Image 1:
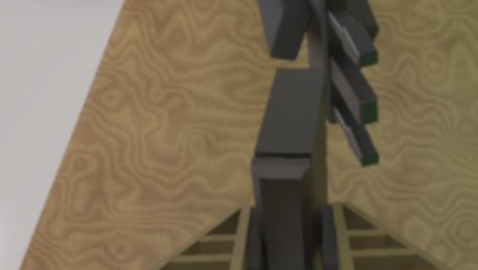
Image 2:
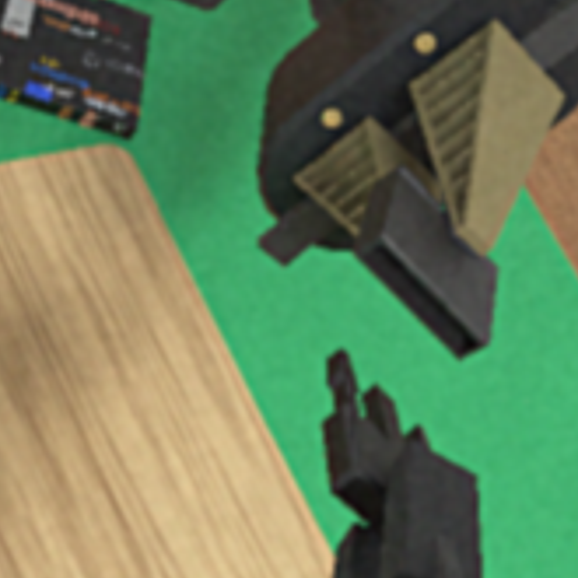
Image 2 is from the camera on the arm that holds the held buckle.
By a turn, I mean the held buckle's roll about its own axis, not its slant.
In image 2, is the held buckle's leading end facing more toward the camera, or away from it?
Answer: Away
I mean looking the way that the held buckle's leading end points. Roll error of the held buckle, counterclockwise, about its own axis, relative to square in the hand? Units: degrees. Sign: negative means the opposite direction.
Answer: -21
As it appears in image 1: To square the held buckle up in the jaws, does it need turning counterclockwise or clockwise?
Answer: Clockwise
